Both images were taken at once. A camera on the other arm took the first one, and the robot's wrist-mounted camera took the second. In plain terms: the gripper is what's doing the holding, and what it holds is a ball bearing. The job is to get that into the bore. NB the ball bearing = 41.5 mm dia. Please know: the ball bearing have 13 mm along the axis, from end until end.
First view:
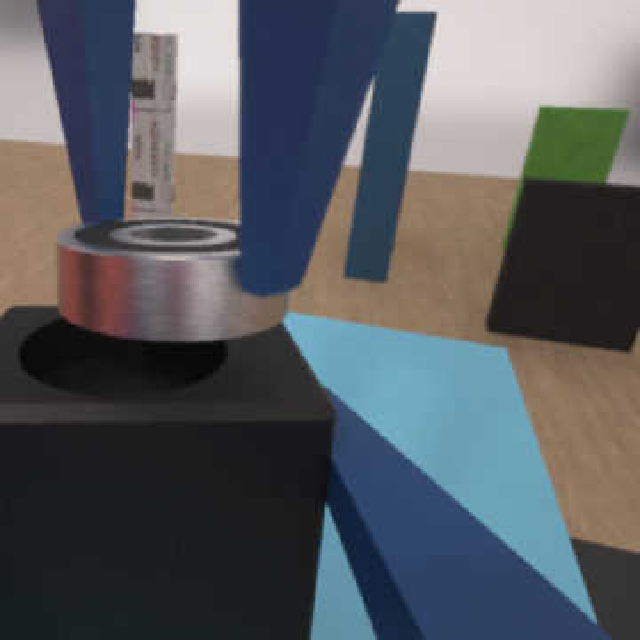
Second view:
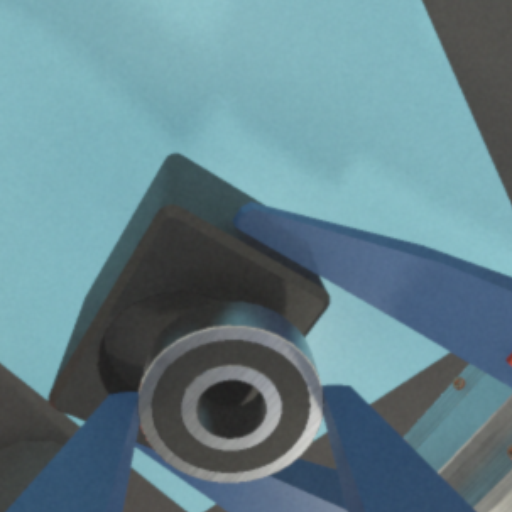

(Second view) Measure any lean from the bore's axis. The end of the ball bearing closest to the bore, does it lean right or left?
It leans right.
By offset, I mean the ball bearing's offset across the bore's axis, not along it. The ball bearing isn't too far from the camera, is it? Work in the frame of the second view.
No, it isn't.
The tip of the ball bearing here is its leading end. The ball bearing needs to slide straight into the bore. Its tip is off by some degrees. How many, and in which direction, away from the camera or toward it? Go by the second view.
3 degrees, away from the camera.
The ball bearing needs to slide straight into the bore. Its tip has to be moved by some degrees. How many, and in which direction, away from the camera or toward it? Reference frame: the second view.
3 degrees, toward the camera.
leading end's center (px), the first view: (171, 302)
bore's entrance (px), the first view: (123, 344)
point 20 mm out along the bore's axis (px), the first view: (121, 249)
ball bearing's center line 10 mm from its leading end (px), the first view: (172, 248)
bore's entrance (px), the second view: (180, 364)
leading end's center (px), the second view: (230, 379)
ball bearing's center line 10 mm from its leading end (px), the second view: (231, 403)
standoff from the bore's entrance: 12.3 mm
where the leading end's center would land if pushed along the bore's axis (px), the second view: (227, 352)
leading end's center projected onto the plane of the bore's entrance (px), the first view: (171, 363)
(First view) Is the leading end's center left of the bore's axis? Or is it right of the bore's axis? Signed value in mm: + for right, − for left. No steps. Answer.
9.5
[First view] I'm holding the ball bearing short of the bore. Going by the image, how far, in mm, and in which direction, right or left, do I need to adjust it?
9.5 mm, left
